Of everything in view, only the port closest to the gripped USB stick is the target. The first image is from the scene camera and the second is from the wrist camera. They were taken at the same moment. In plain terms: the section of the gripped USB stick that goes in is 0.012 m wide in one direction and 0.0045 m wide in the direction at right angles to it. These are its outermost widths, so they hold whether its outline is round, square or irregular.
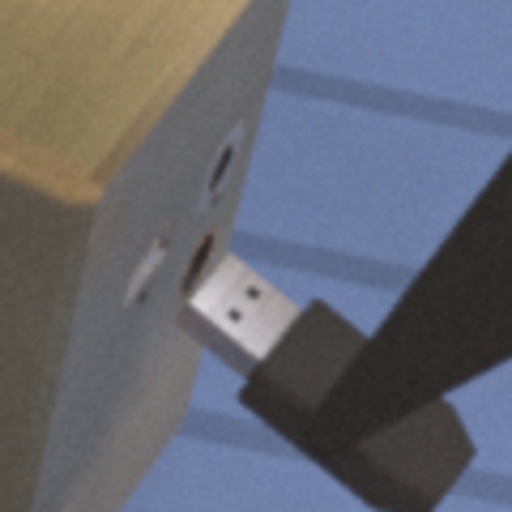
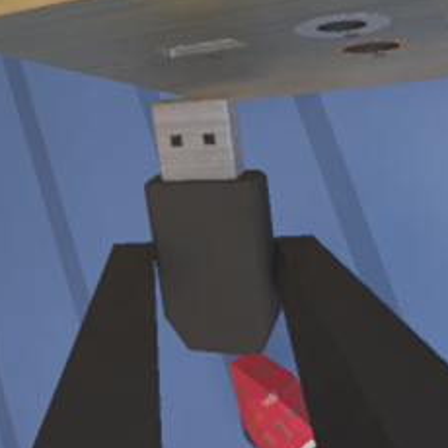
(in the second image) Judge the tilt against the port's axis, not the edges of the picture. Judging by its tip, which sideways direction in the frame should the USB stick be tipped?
Right

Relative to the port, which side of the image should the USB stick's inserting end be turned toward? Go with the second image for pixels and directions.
Right

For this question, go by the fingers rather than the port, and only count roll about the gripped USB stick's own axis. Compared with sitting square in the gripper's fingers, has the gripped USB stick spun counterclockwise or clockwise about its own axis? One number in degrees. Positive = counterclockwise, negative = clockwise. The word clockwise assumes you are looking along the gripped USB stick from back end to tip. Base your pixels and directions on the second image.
25.9

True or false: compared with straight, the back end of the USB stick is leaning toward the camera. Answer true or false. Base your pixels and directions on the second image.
false

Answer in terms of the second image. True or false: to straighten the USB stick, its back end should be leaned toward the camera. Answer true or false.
true

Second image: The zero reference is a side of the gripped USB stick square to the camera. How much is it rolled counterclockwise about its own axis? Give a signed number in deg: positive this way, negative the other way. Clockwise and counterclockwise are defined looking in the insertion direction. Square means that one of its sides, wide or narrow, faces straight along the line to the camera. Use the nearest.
23.3
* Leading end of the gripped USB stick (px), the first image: (200, 286)
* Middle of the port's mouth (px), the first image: (148, 264)
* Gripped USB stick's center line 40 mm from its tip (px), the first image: (446, 484)
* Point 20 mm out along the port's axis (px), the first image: (289, 329)
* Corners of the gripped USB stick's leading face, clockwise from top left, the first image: (230, 250), (213, 272), (171, 322), (187, 301)
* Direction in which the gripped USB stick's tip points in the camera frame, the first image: [-0.78, -0.63, 0.01]
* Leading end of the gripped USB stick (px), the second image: (193, 99)
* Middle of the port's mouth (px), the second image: (200, 48)
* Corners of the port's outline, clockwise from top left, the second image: (154, 51), (232, 38), (246, 45), (171, 56)
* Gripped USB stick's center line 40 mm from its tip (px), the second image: (226, 342)
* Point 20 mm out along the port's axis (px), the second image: (206, 181)
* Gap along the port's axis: 8 mm
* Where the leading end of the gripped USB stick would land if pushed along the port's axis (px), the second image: (190, 47)
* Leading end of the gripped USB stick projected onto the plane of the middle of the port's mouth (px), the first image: (147, 261)

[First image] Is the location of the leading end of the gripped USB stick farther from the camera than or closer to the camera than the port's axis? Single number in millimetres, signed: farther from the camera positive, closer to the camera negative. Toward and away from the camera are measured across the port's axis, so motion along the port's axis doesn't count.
-2

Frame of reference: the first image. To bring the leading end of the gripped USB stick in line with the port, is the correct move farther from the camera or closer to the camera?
Farther
